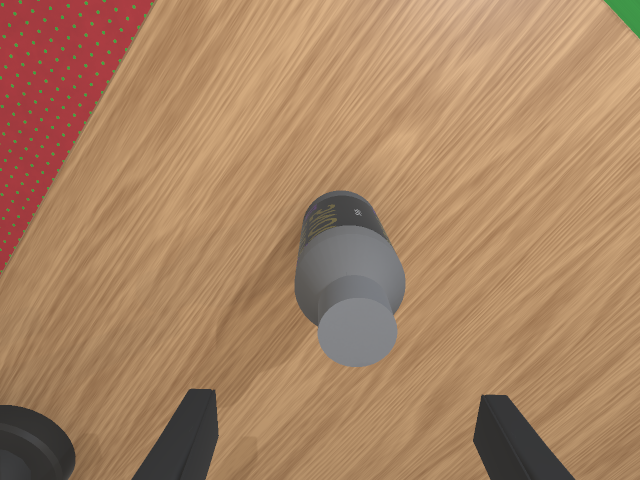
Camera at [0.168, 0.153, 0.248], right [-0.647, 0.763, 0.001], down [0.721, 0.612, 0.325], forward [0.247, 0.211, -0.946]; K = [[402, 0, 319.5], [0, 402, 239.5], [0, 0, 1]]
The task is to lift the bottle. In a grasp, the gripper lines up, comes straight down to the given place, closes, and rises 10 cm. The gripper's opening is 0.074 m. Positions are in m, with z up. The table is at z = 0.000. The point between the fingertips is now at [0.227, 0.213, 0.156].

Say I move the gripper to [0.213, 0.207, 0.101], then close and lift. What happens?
It's held firmly, and lifts cleanly.

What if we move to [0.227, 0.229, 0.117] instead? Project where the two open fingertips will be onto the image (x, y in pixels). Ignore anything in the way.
[273, 359] and [466, 363]

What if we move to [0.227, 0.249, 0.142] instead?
[313, 436] and [532, 440]
